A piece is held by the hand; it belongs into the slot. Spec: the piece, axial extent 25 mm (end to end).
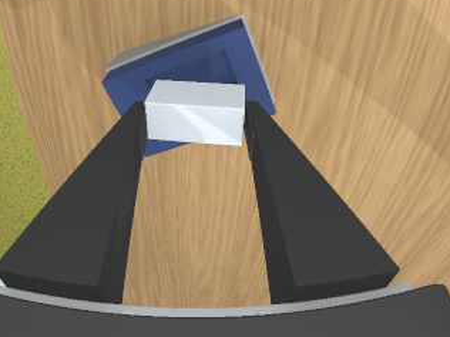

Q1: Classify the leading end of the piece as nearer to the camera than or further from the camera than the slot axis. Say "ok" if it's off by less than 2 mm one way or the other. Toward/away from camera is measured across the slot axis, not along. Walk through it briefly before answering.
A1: Leading end at (200, 99), slot at (191, 81)
Gap along the axis ≈ 9.8 mm
Pushed straight in, it lands at (200, 91)
Its miss has a component of 9.1 px further from the camera
Scale that way ≈ 1.66 px/mm
Offset = 9.1 / 1.66 = 5.5 mm
So: Further
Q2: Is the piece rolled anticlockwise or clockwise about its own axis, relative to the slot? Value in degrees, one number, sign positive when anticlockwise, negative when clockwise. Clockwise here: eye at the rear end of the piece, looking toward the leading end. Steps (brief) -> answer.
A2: Across its leading end, its midline runs from (158, 96) to (242, 102)
Matched to the slot, that would run from (162, 111) to (240, 86)
So it's rolled about 23° clockwise
So: -23
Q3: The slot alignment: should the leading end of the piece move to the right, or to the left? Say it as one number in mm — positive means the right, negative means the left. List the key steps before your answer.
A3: Leading end at (200, 99), slot at (191, 81)
Gap along the axis ≈ 9.8 mm
Pushed straight in, it lands at (200, 91)
Its miss has a component of 9.8 px to the right
Scale that way ≈ 1.84 px/mm
Offset = 9.8 / 1.84 = 5.3 mm
So: -5.3
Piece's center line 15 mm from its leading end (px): (196, 114)
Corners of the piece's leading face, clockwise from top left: (157, 80), (243, 85), (241, 117), (159, 112)
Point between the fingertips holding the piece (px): (196, 111)
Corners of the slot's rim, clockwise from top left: (144, 79), (224, 48), (238, 83), (161, 111)
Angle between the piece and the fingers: 8°
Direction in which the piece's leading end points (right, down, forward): [0.12, -0.45, 0.88]
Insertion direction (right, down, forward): [0.02, -0.44, 0.90]
